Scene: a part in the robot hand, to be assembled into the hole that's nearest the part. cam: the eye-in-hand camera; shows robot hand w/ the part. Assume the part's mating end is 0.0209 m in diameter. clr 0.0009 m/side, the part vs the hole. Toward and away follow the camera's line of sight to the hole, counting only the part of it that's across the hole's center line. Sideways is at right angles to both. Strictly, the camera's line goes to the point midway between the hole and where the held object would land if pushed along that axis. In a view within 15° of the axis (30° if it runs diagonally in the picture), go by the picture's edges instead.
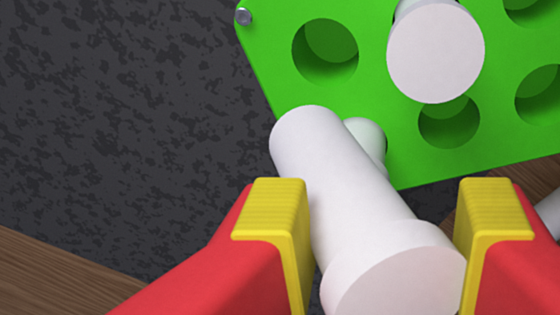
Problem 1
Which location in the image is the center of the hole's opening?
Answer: (325, 54)
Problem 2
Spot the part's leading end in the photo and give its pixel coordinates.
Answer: (307, 141)
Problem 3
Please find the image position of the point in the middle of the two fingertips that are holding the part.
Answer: (382, 225)
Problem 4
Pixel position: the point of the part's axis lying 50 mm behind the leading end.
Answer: (379, 261)
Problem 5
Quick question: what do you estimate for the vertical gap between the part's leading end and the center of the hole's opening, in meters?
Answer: 0.0442 m
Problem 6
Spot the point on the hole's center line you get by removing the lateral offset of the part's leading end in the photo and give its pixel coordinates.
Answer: (302, 107)
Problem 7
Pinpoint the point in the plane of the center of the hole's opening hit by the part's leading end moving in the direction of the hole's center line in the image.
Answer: (328, 82)
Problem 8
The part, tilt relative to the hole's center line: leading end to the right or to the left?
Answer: Left
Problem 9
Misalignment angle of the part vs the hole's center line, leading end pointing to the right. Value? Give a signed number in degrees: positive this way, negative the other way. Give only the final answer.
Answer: -22
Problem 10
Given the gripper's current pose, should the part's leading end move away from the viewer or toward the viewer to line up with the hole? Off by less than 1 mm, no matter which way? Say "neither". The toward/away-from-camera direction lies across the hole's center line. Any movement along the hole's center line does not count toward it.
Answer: Toward
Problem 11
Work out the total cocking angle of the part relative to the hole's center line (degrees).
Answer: 24 degrees
